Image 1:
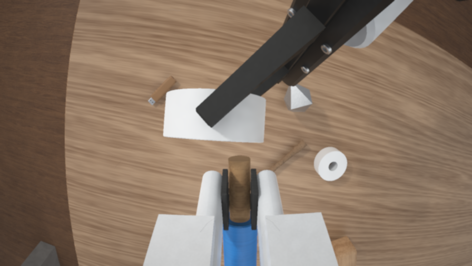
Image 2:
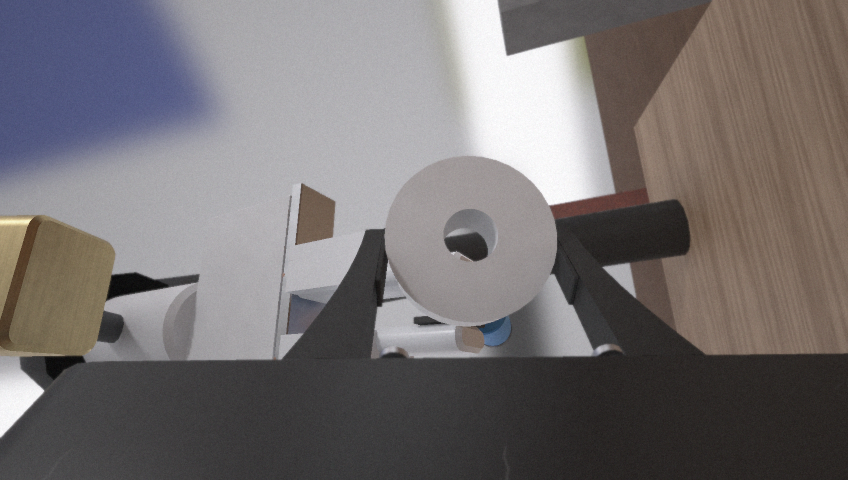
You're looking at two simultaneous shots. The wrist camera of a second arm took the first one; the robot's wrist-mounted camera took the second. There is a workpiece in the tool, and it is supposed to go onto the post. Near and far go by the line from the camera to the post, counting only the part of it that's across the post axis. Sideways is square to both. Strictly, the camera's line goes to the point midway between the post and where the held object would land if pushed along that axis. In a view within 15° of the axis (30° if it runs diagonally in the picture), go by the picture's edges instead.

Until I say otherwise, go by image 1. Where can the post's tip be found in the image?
(239, 158)

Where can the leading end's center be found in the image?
(213, 139)

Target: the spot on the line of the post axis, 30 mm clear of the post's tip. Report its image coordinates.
(238, 92)

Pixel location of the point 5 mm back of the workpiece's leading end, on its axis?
(214, 128)

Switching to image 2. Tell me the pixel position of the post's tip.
(472, 294)

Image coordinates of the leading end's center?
(464, 251)

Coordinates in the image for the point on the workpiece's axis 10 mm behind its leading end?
(467, 242)

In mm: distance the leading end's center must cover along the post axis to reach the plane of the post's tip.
9.5 mm

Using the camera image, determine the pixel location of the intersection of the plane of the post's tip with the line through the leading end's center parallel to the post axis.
(468, 259)

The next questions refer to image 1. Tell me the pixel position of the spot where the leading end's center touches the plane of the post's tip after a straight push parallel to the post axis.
(214, 159)

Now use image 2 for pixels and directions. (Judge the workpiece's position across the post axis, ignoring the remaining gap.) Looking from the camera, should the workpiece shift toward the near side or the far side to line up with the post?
Near side

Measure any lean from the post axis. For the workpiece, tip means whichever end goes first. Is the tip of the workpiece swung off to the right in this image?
No.

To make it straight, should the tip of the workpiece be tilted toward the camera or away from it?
The tip should be tilted 9.3° toward the camera.

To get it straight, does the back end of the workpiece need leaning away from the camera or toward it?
Away from the camera
